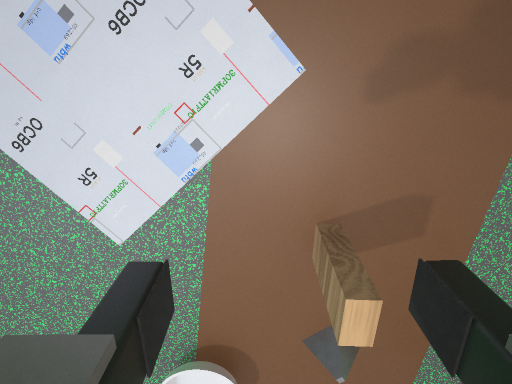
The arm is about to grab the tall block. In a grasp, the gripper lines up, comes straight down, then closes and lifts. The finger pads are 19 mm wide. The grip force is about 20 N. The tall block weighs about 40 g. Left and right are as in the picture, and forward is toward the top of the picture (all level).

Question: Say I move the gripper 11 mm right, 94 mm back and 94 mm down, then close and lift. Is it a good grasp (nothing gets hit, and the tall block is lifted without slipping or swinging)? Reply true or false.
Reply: false

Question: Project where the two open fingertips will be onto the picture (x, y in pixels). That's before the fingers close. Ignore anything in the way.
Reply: (235, 310) and (341, 310)

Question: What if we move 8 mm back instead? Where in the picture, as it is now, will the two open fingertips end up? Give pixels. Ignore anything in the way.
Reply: (174, 306) and (408, 306)

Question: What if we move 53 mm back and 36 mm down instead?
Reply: (202, 328) and (357, 328)
